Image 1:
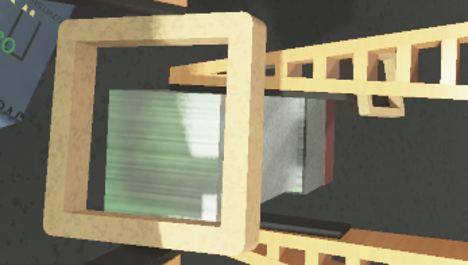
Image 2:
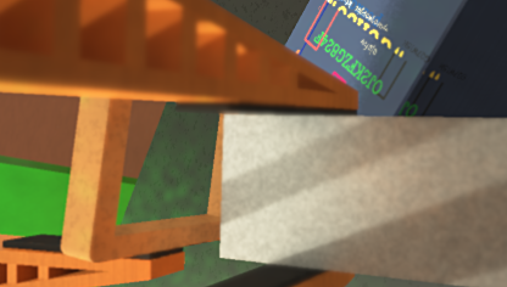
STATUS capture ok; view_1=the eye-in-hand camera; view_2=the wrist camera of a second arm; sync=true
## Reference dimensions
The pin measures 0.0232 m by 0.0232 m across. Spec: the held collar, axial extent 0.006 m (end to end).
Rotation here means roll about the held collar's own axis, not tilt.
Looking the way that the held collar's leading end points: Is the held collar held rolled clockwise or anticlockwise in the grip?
anticlockwise

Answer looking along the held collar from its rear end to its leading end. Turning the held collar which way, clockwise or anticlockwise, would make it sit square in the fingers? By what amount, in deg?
2° clockwise

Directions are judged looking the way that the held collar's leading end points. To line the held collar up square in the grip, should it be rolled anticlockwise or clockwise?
clockwise
